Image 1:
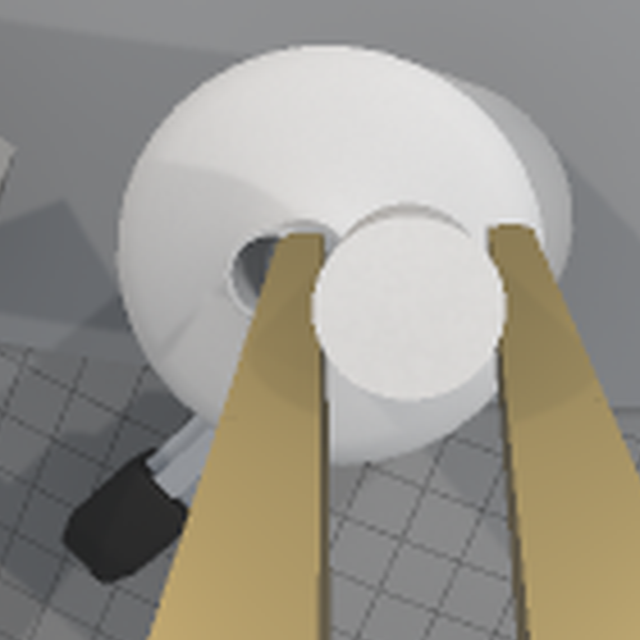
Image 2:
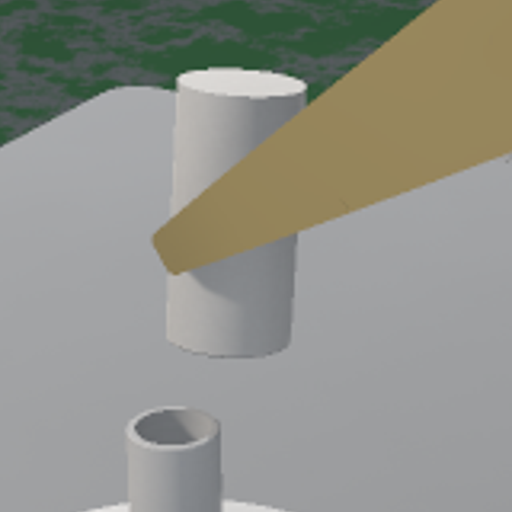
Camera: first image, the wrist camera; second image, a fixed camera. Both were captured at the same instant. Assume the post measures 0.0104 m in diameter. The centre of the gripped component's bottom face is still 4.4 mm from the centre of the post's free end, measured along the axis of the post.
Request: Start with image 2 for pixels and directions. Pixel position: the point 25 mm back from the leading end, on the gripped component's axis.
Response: (239, 126)
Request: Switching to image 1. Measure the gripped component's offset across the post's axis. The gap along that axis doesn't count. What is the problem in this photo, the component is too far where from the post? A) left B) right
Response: B
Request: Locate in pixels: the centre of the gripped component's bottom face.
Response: (407, 276)
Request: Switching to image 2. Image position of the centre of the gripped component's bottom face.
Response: (228, 339)
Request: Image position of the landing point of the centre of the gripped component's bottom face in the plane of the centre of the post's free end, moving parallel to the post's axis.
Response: (228, 373)
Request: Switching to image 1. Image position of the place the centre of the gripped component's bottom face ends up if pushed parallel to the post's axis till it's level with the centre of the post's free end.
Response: (414, 271)
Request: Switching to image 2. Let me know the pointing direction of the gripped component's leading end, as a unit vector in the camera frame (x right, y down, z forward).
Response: [-0.07, 0.95, 0.30]
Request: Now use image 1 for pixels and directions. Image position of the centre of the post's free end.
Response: (272, 276)
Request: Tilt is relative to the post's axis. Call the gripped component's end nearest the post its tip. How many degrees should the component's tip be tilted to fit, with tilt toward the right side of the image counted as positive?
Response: 9°
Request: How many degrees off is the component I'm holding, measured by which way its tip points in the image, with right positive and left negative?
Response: -9°
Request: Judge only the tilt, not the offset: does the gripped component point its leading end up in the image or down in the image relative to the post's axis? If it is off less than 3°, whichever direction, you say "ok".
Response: ok
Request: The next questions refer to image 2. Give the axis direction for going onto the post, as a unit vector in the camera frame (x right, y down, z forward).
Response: [-0.02, 0.90, 0.44]
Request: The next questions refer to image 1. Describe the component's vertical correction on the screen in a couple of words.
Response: Move it down
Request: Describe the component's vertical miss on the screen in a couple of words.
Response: Too far up
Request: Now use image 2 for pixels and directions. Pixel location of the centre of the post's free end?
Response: (173, 427)
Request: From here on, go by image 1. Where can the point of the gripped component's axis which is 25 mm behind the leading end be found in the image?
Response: (408, 302)
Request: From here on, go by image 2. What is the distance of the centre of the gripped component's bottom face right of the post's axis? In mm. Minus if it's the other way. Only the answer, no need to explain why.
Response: 6.3
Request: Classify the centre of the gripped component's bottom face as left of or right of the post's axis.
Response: Right
